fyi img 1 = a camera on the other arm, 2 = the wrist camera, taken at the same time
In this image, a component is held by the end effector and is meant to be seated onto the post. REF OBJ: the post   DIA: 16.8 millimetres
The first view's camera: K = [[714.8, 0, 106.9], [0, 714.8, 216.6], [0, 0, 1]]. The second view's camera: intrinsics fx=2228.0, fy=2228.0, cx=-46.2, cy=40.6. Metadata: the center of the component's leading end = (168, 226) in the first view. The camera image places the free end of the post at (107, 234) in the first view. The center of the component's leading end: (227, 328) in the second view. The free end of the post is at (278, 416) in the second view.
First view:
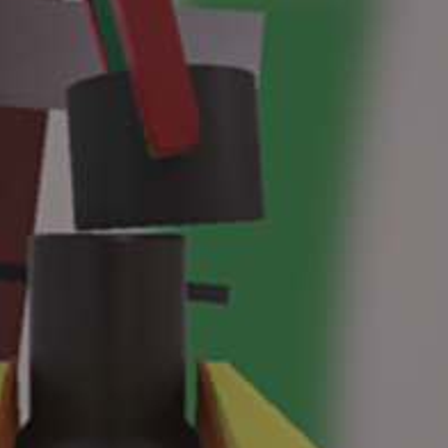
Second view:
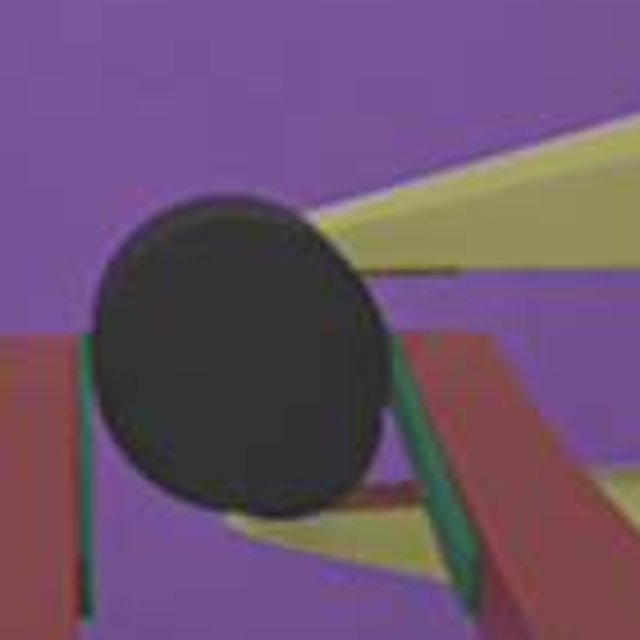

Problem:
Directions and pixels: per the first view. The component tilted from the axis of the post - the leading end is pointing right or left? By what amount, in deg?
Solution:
4 degrees right

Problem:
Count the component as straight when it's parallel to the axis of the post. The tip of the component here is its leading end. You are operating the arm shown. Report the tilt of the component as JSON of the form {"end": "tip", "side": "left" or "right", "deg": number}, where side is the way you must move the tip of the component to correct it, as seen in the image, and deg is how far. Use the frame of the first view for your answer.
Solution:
{"end": "tip", "side": "left", "deg": 4}

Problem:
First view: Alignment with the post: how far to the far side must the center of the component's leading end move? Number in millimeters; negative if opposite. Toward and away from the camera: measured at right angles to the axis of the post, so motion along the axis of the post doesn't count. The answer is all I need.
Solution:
-4

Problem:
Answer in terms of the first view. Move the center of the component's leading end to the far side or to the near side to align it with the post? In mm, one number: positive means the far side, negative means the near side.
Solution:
-4

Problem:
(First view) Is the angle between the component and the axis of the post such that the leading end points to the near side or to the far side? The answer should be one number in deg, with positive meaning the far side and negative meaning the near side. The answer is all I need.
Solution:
-1

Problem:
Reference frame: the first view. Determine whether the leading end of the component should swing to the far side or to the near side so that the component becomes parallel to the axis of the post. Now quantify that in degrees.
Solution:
1 degree to the far side
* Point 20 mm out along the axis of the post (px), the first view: (107, 47)
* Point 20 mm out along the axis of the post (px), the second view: (307, 458)
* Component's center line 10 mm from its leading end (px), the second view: (235, 351)
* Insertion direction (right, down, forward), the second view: [0.04, 0.02, 1.00]
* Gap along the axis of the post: 1 mm
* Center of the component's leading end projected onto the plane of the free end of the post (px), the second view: (226, 327)
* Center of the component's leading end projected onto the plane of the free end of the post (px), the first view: (168, 233)
